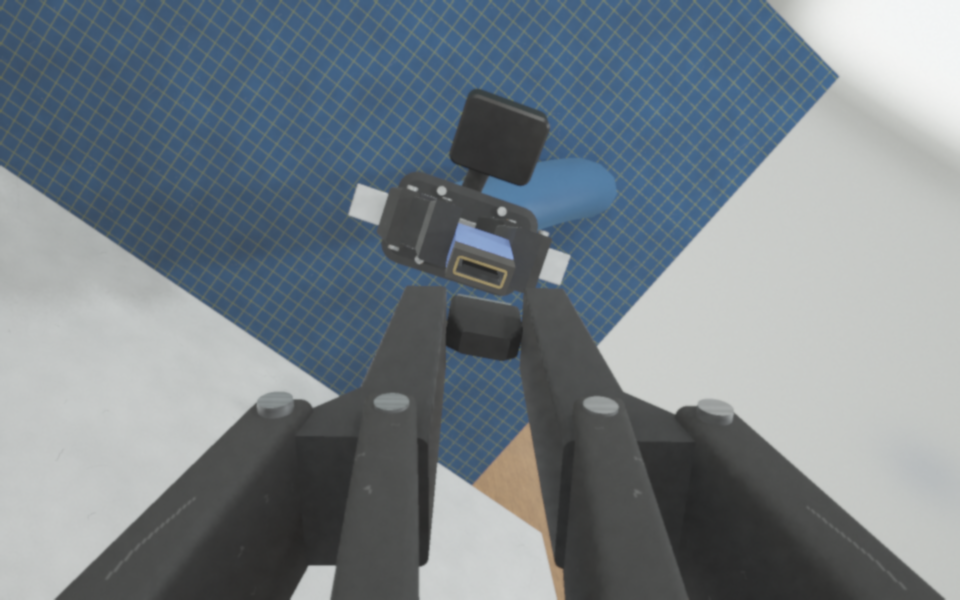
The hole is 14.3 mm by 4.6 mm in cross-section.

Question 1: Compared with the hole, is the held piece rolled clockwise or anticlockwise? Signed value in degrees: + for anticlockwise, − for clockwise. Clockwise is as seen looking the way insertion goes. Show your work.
Across its tip, its midline runs from [456, 300] to [508, 310]
Matched to the hole, that would run from [457, 297] to [507, 314]
So it's rolled about 8° anticlockwise
Answer: 8
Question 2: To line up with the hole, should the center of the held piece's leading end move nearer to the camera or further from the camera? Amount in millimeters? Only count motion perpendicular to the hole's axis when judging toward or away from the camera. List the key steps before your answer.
Tip at [482, 305], hole at [480, 272]
Gap along the axis ≈ 27.5 mm
Pushed straight in, it lands at [480, 274]
Its miss has a component of 2.7 px further from the camera
Scale that way ≈ 3.21 px/mm
Offset = 2.7 / 3.21 = 0.8 mm
Answer: 0.8 mm nearer
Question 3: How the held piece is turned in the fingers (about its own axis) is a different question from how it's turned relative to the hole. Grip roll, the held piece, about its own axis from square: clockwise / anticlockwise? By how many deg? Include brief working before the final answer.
Across its tip, its midline runs from [456, 300] to [508, 310]
Square in the fingers, that would run from [455, 305] to [509, 306]
So it's rolled about 10° clockwise
Answer: 10 degrees clockwise
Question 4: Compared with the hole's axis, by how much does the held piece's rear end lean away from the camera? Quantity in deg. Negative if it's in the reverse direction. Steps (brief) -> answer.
If it were straight, the held piece would be seen about 20° from end-on
It's seen about 18° from end-on
Its rear end leans 20 - 18 = 2° nearer to the camera, so its tip points further from the camera
Answer: -2
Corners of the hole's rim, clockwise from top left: [459, 257], [505, 272], [499, 286], [454, 271]
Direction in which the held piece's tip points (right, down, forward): [0.00, -0.31, 0.95]
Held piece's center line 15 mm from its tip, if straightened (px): [483, 327]
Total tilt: 1 degree
